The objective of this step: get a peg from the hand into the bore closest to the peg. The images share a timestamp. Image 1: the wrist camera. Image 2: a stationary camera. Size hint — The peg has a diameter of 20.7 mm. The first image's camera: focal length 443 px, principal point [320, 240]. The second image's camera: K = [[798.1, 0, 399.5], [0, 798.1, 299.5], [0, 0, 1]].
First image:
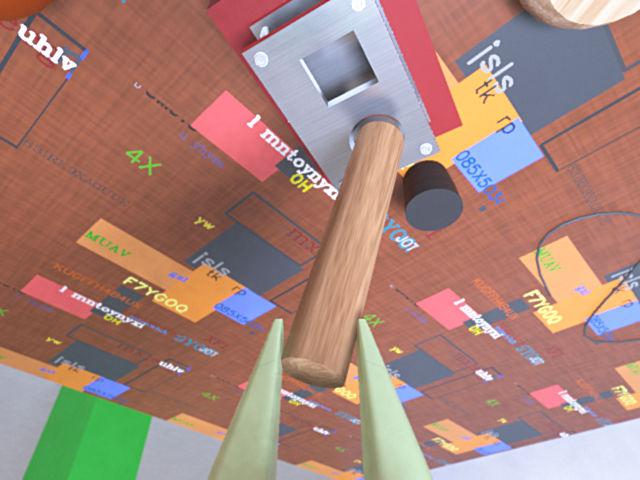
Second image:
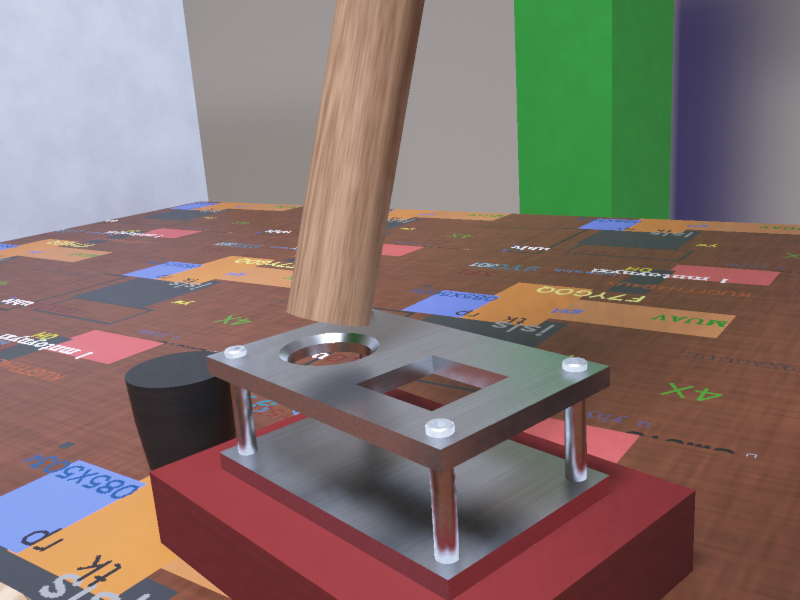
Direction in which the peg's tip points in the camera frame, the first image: [0.27, -0.77, 0.58]
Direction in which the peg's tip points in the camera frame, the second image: [-0.17, 0.98, 0.09]
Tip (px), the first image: [380, 140]
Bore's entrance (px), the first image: [377, 139]
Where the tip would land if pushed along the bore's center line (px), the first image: [378, 128]
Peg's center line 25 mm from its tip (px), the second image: [344, 217]
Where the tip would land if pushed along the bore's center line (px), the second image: [331, 354]
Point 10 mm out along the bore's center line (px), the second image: [325, 310]
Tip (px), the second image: [328, 317]

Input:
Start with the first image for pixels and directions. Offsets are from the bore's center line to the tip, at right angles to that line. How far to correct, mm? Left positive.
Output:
1.4 mm

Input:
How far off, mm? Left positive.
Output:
-1.4 mm
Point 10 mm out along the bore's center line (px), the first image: [379, 151]

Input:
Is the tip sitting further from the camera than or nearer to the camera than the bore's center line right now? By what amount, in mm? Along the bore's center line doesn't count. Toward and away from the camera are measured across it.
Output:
5.3 mm nearer

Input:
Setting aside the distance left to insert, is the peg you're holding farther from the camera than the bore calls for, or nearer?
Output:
Nearer
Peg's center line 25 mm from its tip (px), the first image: [368, 180]

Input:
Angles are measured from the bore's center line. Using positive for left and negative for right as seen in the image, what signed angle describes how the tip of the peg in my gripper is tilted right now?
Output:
-17°

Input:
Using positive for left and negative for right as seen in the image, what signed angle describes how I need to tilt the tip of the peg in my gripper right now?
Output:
17°
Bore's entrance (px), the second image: [329, 348]

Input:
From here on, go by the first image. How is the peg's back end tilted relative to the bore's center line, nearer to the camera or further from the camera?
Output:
Further

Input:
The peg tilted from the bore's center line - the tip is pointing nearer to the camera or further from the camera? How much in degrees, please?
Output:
3° nearer

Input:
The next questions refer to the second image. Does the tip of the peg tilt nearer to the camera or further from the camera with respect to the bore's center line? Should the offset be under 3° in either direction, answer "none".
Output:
Nearer

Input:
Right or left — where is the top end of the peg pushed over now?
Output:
It is pushed over to the right.

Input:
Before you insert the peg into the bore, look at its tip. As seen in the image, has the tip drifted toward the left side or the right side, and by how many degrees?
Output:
The left side, 15 degrees
